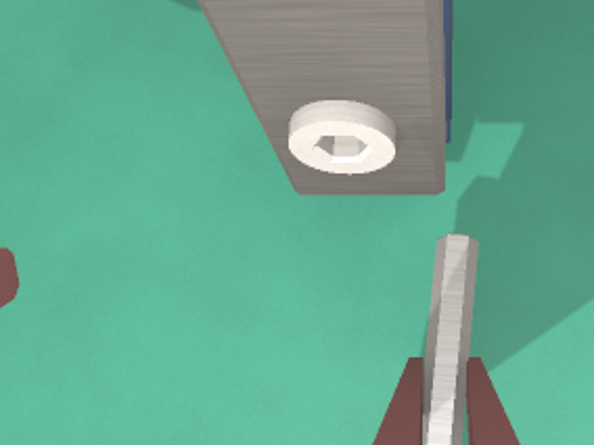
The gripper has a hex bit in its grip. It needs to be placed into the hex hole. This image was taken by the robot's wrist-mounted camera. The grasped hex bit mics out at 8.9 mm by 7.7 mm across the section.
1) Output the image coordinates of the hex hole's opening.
(342, 149)
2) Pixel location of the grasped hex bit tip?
(457, 239)
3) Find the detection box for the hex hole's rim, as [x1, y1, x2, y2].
[317, 137, 366, 160]
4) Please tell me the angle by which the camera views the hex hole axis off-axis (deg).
61.6 degrees
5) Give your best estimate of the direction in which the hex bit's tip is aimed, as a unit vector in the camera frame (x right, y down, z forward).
[0.10, -0.97, 0.23]
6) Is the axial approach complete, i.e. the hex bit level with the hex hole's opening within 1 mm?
No
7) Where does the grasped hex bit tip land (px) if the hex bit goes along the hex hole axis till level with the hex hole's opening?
(458, 212)
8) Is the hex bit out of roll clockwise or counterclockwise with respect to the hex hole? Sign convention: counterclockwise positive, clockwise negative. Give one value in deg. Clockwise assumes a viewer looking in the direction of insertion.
-1.2
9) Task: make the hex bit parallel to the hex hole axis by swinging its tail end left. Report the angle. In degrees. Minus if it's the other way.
-4.3
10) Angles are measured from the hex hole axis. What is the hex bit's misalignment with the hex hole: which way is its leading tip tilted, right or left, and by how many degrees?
Right, 4.3 degrees
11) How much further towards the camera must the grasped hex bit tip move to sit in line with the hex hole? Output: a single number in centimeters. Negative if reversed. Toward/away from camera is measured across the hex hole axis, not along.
2.55
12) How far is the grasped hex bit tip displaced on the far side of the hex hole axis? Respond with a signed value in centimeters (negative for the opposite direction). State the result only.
2.55
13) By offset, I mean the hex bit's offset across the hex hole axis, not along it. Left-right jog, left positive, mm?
22.9 mm
